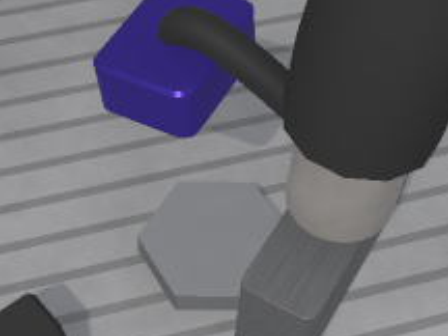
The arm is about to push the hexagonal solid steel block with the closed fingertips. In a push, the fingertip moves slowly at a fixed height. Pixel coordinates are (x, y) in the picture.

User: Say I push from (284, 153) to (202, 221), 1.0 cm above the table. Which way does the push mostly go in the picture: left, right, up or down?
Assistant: left

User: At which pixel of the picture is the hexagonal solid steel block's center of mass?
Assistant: (215, 244)

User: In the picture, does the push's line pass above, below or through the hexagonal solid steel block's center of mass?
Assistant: Above it

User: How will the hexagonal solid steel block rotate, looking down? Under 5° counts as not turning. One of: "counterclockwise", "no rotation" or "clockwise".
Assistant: counterclockwise
